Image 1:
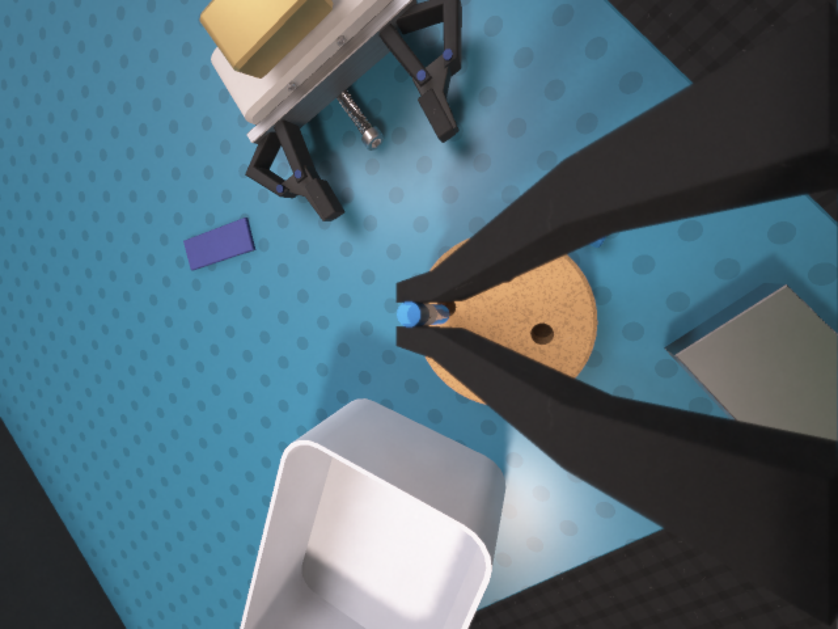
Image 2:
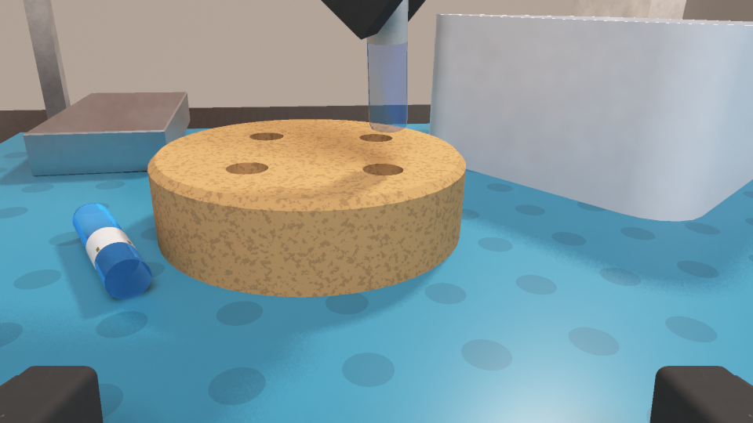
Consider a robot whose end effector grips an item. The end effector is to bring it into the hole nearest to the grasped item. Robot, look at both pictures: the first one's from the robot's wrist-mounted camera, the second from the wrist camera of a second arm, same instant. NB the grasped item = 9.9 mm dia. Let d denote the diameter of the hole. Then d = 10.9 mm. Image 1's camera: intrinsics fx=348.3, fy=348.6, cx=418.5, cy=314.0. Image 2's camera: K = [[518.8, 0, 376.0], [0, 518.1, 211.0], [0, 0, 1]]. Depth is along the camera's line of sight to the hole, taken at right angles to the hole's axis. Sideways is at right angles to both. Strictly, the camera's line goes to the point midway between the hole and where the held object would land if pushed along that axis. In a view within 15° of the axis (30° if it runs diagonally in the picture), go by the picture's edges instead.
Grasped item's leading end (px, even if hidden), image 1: (440, 314)
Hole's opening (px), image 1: (446, 307)
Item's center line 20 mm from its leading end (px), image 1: (427, 314)
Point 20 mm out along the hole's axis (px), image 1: (435, 311)
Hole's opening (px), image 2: (382, 169)
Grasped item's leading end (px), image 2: (388, 126)
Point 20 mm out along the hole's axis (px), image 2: (385, 93)
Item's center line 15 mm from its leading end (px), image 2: (387, 69)
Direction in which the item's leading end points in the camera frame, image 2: [0.02, 0.88, 0.47]
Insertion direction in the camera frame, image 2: [-0.03, 0.93, 0.37]
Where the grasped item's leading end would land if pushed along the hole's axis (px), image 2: (386, 167)
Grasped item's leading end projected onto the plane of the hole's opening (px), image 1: (446, 311)
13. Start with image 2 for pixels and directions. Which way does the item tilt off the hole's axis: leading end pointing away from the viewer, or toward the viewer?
Away
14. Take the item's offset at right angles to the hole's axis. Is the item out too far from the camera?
Yes
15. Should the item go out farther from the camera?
No
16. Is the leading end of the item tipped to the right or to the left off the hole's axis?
Right
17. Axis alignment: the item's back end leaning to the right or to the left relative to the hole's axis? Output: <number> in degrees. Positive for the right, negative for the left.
-2.6
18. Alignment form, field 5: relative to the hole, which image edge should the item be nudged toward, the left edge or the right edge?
Left edge
